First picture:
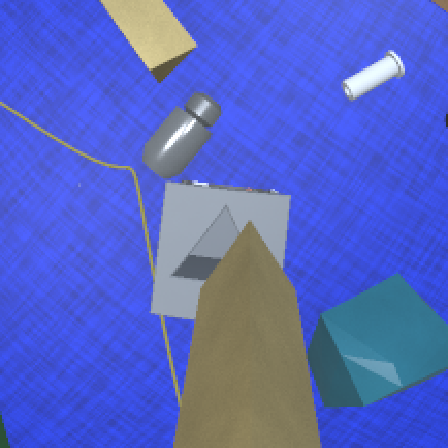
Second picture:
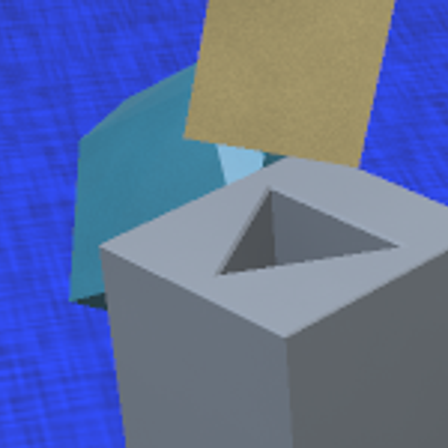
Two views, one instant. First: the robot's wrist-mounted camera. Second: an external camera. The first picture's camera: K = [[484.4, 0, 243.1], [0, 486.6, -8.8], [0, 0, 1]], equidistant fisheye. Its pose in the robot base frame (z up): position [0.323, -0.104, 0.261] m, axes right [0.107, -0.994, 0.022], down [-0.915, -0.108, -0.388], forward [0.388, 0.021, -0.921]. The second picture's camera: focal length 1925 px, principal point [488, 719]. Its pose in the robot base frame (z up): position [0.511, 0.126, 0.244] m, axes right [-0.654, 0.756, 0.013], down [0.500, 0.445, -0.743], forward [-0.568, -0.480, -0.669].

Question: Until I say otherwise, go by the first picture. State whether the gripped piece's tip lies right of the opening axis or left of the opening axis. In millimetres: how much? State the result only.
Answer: 9.8 mm right
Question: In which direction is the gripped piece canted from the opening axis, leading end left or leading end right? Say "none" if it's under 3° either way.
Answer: none
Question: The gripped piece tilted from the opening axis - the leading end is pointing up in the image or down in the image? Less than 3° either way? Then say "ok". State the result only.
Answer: up
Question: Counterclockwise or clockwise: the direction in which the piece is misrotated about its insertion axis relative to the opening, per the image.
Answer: counterclockwise
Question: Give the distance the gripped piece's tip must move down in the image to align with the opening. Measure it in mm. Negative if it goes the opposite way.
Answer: -1.4
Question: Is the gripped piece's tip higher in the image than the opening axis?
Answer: no
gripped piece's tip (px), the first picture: [248, 267]
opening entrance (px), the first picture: [220, 257]
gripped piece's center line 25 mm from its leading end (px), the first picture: [248, 309]
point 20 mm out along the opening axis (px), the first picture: [218, 266]
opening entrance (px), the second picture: [297, 233]
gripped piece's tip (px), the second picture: [254, 139]
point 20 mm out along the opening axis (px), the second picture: [291, 127]
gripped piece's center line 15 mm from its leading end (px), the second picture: [271, 52]
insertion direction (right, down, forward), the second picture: [-0.01, 0.74, 0.67]
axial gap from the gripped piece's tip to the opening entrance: 14.5 mm
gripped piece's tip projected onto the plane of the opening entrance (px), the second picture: [259, 215]
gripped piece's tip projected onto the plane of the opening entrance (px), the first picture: [247, 261]
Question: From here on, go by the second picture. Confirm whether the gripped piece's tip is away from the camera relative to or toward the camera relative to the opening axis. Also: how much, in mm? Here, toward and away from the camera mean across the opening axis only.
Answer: 7.5 mm away
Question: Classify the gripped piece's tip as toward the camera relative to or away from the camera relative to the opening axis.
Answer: away
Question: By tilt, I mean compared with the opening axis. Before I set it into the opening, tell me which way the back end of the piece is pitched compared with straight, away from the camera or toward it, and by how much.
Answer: Away from the camera by 15°
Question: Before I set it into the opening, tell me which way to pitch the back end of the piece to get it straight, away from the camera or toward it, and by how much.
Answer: Toward the camera by 15°
